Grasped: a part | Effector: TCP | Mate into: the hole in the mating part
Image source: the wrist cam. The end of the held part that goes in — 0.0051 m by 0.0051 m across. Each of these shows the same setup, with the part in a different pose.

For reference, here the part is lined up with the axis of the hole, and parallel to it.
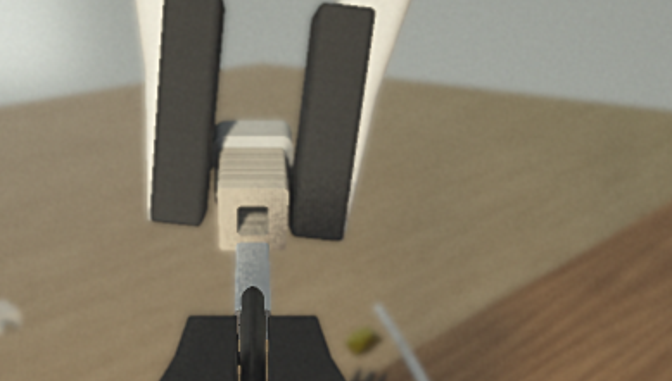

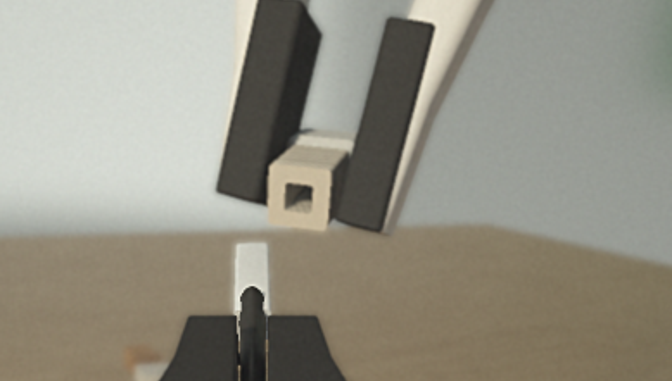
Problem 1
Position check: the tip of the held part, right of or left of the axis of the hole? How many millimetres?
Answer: 0.0 mm
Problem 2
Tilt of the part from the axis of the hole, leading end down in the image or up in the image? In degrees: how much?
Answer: 10.3° up
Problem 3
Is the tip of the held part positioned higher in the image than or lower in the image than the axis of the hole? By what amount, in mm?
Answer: 1.2 mm lower
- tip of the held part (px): (252, 256)
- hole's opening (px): (298, 198)
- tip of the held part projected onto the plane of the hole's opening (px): (298, 204)

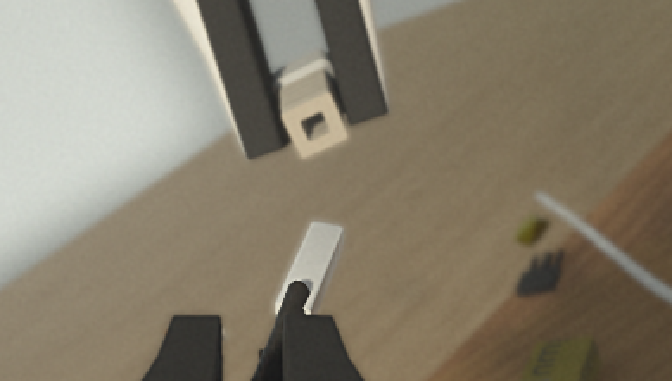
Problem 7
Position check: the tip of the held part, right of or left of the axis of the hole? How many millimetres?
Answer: 0.8 mm left
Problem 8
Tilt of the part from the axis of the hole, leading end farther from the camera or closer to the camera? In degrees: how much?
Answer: 6.4° closer
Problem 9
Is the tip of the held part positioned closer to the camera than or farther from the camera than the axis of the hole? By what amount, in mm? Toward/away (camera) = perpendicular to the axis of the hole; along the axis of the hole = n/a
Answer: 9.3 mm closer
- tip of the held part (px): (327, 236)
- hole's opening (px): (315, 126)
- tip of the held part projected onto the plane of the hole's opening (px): (305, 85)

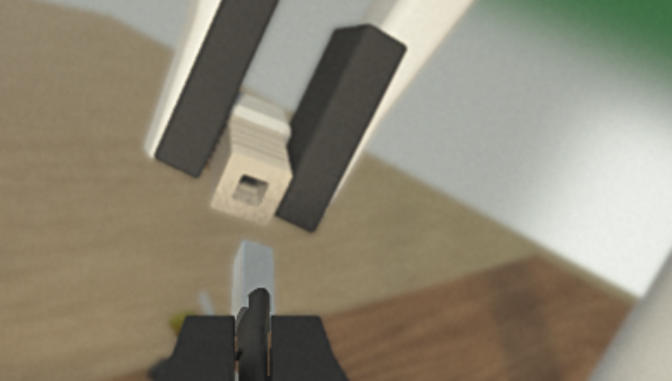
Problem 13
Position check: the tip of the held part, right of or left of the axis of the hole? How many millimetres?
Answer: 0.9 mm left
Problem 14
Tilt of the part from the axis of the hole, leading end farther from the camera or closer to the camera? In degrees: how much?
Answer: 2.4° farther
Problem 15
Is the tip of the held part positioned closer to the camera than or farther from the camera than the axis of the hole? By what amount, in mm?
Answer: 1.5 mm closer
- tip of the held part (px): (252, 256)
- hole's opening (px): (250, 190)
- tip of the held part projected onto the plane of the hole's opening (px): (244, 184)
